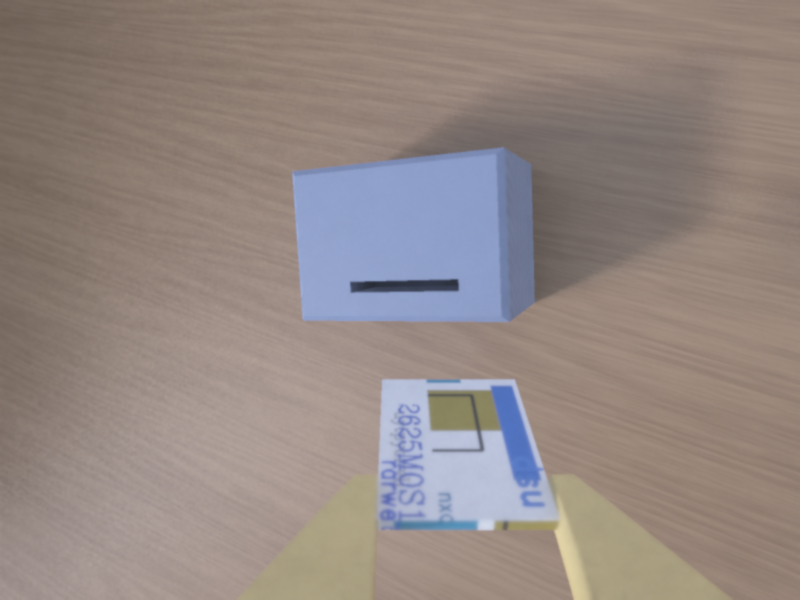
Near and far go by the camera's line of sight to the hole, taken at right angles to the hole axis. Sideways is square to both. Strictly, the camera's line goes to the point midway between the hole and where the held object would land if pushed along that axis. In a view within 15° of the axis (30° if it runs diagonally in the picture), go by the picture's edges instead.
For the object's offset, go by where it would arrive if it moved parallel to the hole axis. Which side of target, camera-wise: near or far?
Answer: Near.
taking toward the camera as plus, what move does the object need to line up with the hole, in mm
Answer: -5 mm
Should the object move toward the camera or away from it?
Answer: away
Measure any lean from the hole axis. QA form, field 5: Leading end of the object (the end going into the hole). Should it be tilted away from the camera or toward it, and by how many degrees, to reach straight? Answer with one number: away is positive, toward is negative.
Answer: -10.2°
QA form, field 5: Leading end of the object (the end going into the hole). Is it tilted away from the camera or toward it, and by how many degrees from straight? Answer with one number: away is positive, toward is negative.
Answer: 10.2°
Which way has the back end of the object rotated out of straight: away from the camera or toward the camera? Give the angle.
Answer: Toward the camera, 10.2°
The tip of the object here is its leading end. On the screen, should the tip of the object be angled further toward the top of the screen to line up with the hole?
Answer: No
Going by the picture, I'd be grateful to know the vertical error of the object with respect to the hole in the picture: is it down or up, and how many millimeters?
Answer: Down, 21 mm
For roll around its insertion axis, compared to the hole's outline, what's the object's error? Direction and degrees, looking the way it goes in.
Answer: Clockwise 7.2°
